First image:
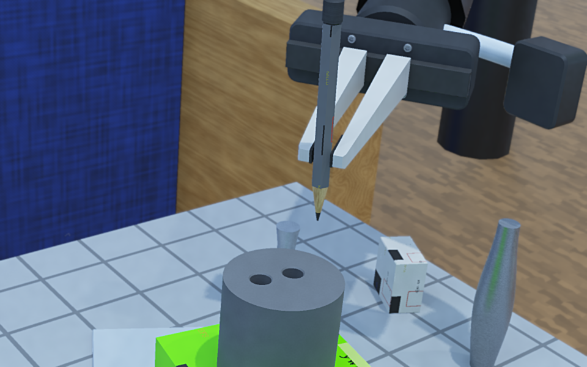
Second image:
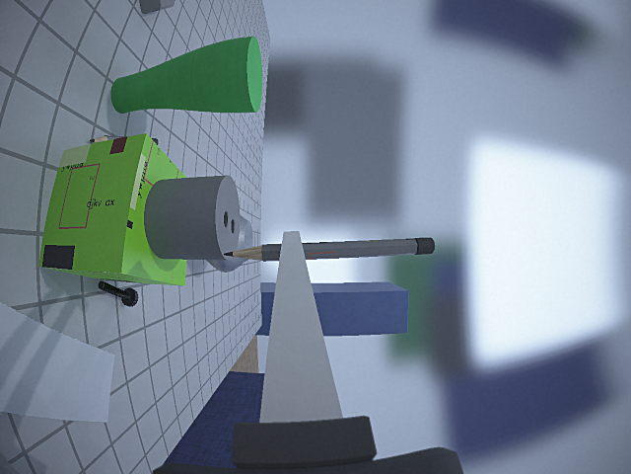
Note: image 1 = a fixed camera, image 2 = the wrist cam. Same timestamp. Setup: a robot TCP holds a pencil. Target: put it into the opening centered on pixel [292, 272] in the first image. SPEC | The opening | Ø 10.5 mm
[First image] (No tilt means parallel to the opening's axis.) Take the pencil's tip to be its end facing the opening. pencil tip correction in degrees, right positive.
-1.8
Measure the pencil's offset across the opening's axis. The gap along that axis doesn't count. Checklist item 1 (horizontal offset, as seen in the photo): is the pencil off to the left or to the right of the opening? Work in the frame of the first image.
Right
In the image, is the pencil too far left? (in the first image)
No
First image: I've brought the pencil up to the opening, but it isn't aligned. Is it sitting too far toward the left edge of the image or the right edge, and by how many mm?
The right edge, 10 mm
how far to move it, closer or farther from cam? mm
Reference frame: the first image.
closer, 40 mm
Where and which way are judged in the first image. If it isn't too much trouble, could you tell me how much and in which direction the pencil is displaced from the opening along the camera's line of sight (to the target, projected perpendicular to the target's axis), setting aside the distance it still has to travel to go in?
40 mm away from the camera
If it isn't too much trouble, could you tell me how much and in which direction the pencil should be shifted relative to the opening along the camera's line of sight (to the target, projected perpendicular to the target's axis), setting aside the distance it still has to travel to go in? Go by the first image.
40 mm toward the camera
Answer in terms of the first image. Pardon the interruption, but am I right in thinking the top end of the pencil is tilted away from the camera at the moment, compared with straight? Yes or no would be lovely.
No
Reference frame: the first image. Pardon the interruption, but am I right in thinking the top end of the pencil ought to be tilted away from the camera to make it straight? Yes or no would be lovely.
Yes
